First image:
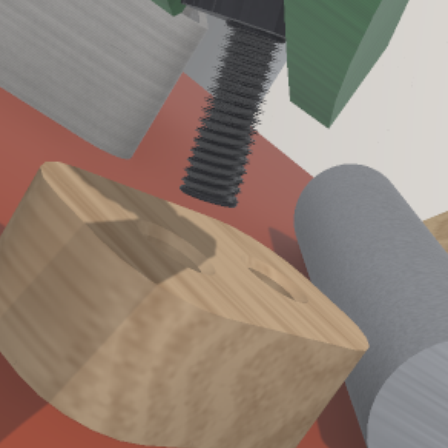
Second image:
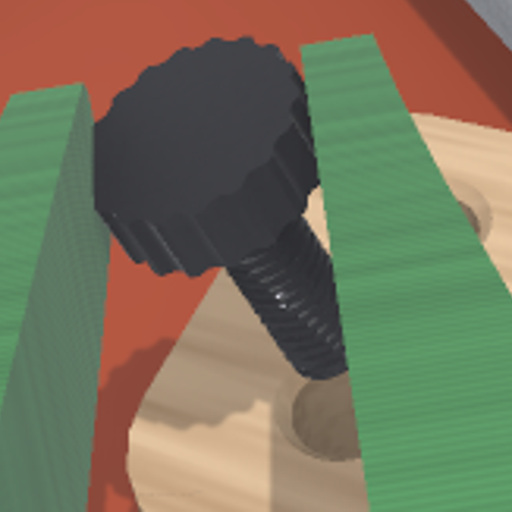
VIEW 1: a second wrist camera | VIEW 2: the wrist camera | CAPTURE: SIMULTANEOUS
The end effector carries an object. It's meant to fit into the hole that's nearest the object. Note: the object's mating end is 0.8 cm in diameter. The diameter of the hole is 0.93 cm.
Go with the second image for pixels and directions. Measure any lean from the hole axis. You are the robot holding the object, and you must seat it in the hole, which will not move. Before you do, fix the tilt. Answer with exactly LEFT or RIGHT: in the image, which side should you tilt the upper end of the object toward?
RIGHT
